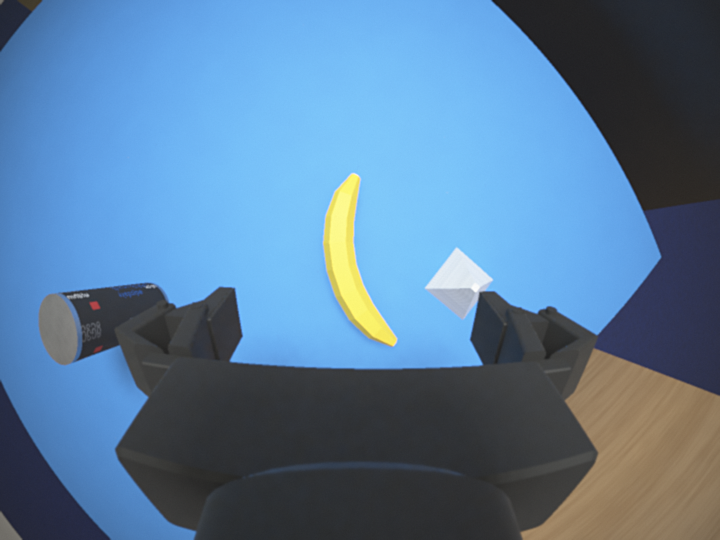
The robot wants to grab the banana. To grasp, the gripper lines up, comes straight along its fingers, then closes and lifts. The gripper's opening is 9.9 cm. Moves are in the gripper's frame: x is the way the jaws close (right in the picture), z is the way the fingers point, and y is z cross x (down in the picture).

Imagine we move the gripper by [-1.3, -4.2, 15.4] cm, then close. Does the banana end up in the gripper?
No.
